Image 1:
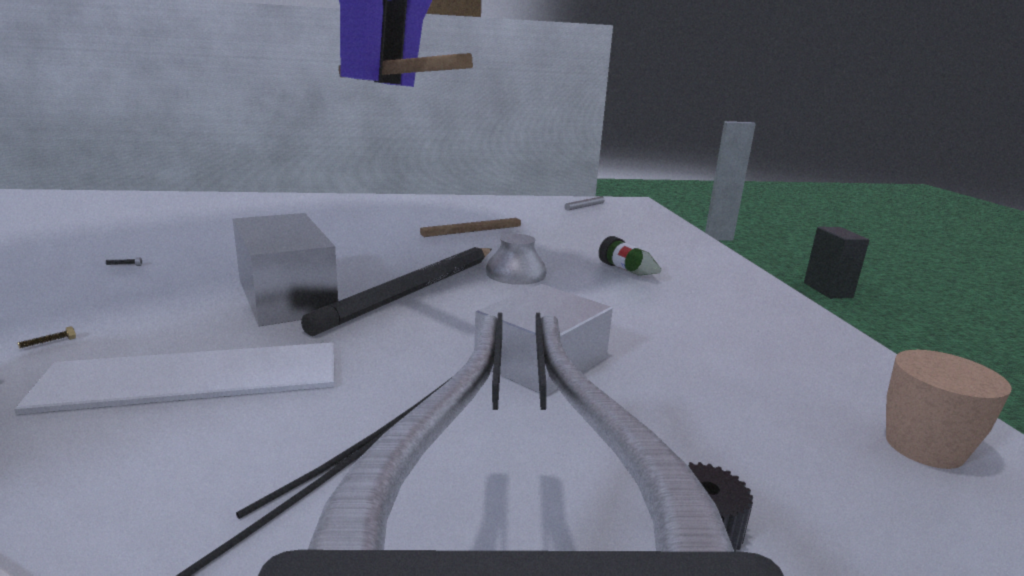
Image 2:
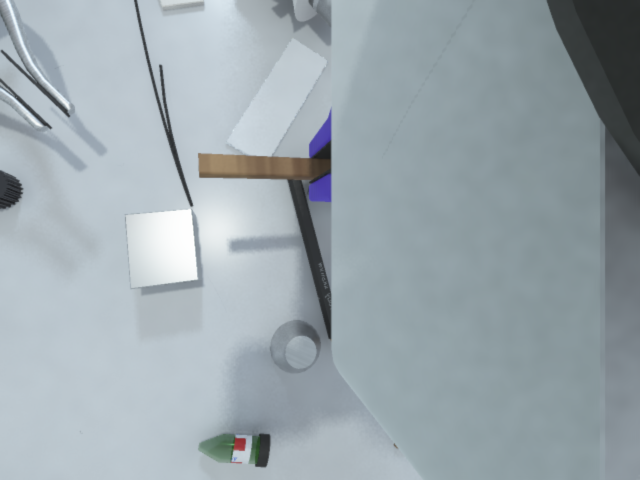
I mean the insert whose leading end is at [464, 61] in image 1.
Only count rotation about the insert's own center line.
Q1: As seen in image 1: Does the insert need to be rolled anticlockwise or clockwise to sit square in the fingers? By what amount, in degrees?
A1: Clockwise, 12 deg

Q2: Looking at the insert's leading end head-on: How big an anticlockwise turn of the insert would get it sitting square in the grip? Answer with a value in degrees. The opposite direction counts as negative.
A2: -12

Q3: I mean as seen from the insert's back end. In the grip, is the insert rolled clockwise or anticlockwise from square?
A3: Clockwise
